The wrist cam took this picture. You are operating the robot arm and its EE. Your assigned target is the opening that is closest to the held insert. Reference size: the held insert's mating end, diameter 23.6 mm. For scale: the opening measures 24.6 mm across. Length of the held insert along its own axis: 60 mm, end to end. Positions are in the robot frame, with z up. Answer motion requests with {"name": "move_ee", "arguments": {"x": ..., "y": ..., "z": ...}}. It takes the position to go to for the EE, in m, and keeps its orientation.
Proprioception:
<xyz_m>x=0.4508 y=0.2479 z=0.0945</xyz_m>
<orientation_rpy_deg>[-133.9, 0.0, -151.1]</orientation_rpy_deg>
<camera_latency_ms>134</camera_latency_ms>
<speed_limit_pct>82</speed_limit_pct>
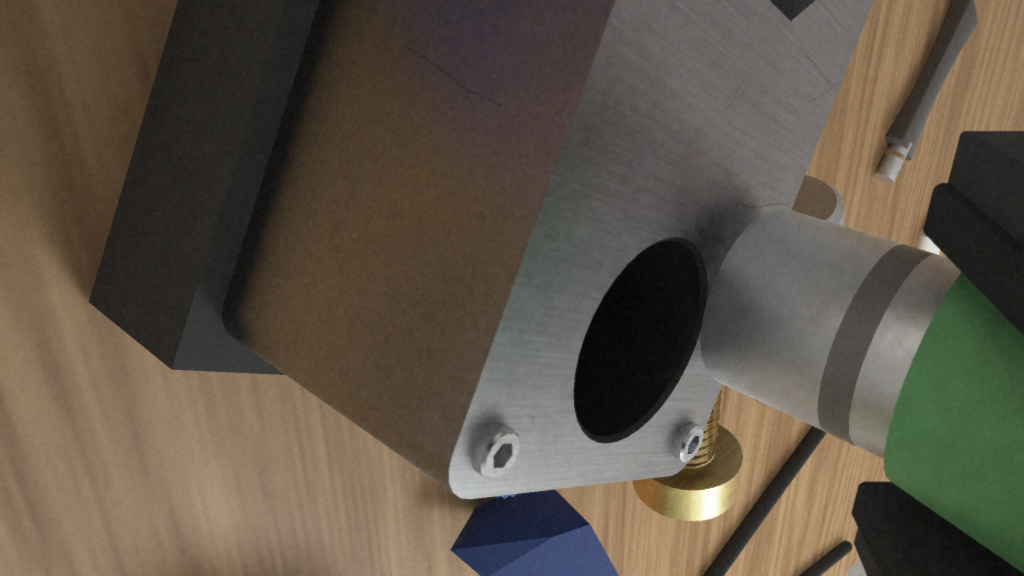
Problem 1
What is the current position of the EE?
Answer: x=0.4508 y=0.2479 z=0.0945
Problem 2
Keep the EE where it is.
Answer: {"name": "move_ee", "arguments": {"x": 0.4508, "y": 0.2479, "z": 0.0945}}
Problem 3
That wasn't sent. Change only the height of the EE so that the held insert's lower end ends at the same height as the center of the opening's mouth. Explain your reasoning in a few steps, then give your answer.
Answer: Now at x=0.4508 y=0.2479 z=0.0945
Move by x=0.0000 y=0.0000 z=-0.0030
x: 0.4508 + 0.0000 = 0.4508
y: 0.2479 + 0.0000 = 0.2479
z: 0.0945 - 0.0030 = 0.0915
=> {"name": "move_ee", "arguments": {"x": 0.4508, "y": 0.2479, "z": 0.0915}}
